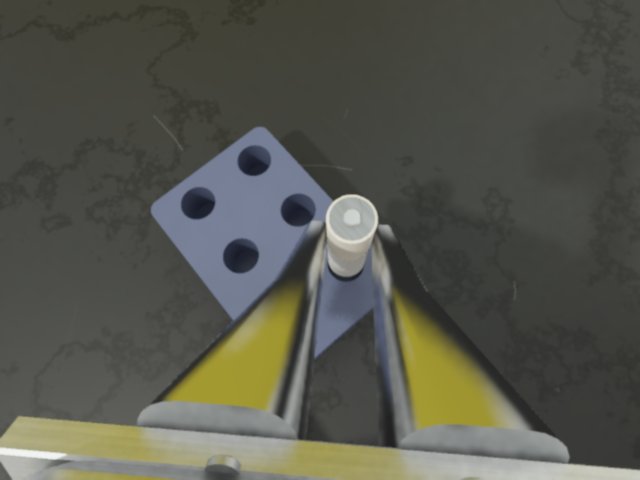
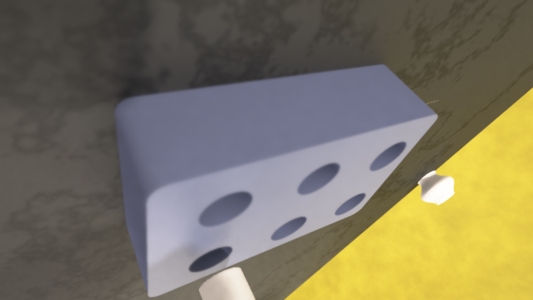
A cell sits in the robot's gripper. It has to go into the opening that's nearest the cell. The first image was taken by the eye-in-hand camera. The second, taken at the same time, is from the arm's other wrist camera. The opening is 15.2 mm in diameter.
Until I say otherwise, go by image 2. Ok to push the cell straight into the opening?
Yes. It's lined up and straight, so push it straight in.
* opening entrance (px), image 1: (345, 263)
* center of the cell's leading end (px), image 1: (346, 259)
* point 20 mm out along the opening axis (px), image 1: (347, 251)
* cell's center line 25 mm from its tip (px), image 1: (348, 242)
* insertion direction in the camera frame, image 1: [0.03, 0.27, 0.96]
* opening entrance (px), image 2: (211, 259)
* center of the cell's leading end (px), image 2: (220, 278)
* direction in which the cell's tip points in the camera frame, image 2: [-0.46, -0.73, 0.50]
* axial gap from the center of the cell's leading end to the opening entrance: 7 mm
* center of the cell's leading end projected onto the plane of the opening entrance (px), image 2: (211, 259)
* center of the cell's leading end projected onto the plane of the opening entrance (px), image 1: (345, 262)
